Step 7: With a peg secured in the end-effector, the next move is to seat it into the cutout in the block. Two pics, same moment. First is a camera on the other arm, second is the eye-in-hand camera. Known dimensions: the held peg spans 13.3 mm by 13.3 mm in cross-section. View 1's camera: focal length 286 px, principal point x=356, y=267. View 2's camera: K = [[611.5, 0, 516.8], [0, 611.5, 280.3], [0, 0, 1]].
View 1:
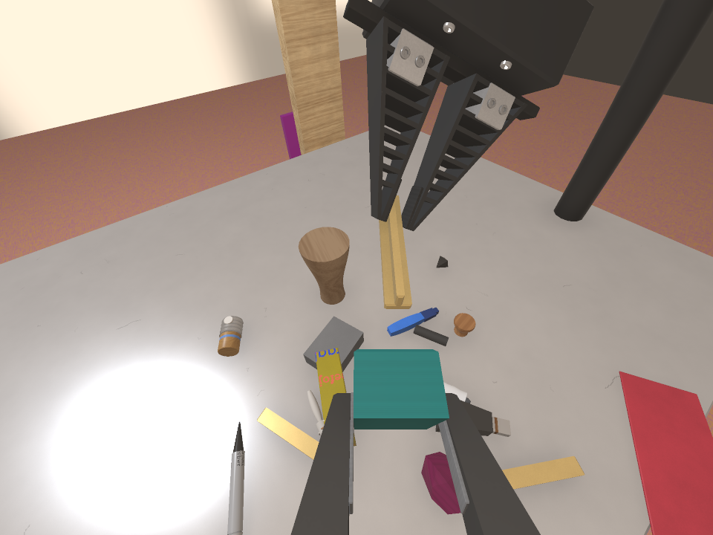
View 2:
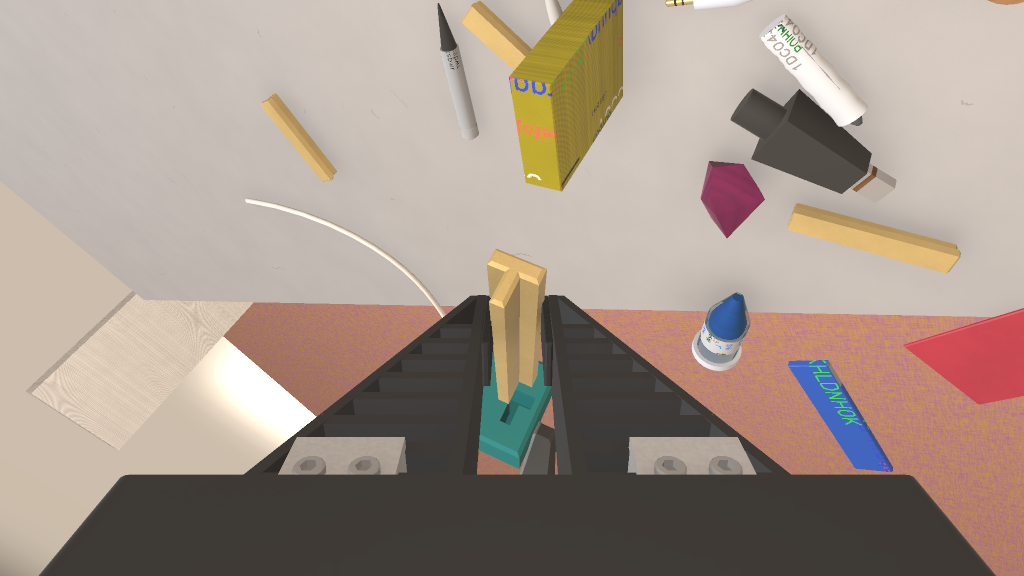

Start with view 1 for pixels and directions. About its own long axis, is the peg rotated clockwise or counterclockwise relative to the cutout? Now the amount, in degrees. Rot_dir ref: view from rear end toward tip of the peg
0.0 degrees
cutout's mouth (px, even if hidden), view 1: x=404, y=360
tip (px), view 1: x=399, y=303
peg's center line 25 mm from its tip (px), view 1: x=395, y=261
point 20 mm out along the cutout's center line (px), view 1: x=400, y=317
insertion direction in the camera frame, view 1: [0.00, 0.83, -0.56]
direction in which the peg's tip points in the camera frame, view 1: [0.00, 0.83, -0.56]
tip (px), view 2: x=511, y=385
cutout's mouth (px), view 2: x=512, y=406
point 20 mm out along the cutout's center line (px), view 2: x=511, y=391
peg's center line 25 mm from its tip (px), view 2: x=511, y=360
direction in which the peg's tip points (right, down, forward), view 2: [0.00, 0.46, 0.89]
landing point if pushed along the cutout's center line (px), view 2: x=512, y=406
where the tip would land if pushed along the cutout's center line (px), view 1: x=404, y=360
